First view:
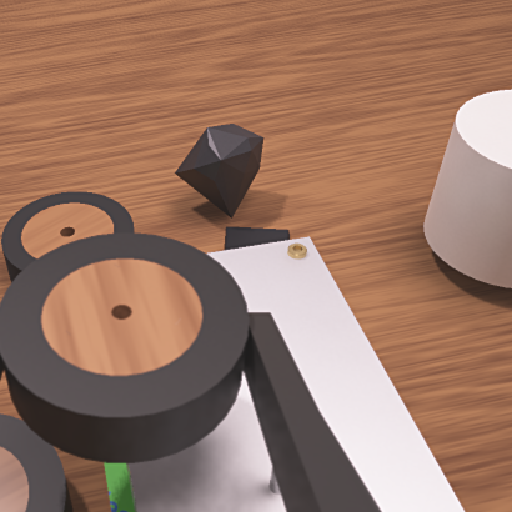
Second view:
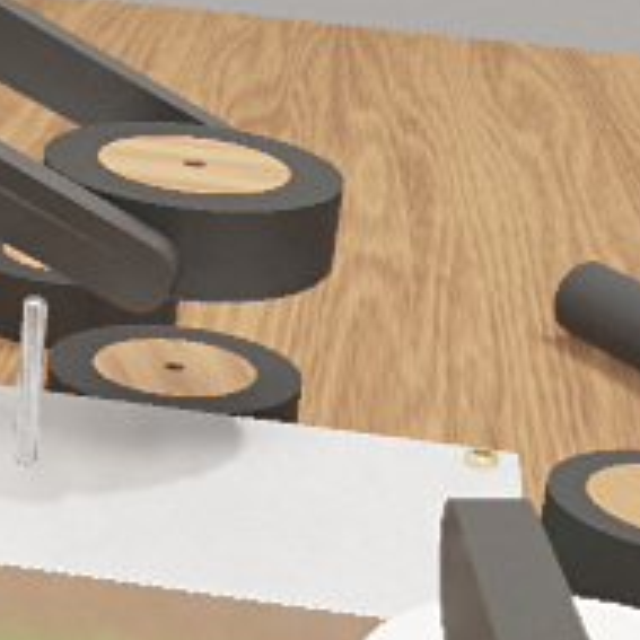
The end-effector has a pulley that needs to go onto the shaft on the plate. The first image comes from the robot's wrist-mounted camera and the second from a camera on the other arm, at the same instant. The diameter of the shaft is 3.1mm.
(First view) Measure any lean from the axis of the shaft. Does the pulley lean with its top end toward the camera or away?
away

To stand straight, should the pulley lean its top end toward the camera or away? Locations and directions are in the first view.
toward

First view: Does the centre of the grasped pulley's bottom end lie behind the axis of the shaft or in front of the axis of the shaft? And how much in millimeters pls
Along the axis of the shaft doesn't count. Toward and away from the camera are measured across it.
behind, 9 mm

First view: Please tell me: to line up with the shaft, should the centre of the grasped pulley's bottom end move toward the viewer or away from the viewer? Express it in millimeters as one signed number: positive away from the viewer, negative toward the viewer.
-9

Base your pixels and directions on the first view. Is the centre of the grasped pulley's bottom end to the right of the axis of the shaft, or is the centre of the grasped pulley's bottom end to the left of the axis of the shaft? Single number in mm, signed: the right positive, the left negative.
-29

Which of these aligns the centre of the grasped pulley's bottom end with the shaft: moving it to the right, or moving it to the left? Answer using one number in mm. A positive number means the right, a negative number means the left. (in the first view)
29
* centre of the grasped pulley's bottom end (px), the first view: (124, 362)
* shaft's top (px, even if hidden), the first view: (289, 418)
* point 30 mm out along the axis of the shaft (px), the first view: (309, 296)
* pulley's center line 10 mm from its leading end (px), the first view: (122, 325)
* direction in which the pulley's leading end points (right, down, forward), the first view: [0.04, 0.75, 0.66]
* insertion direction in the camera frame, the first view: [0.07, 0.73, 0.68]
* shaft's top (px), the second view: (36, 299)
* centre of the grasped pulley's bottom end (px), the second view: (184, 251)
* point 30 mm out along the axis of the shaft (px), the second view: (51, 79)
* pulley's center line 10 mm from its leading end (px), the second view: (191, 185)
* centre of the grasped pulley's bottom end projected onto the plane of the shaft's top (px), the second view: (183, 261)
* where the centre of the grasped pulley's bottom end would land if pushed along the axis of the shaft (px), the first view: (125, 367)

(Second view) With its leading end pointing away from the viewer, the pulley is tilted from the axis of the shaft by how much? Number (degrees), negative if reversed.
2.2

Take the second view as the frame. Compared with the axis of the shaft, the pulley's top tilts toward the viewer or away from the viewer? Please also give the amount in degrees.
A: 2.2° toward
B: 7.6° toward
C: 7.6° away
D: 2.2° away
A

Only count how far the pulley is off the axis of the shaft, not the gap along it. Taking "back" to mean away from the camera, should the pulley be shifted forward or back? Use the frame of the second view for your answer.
forward
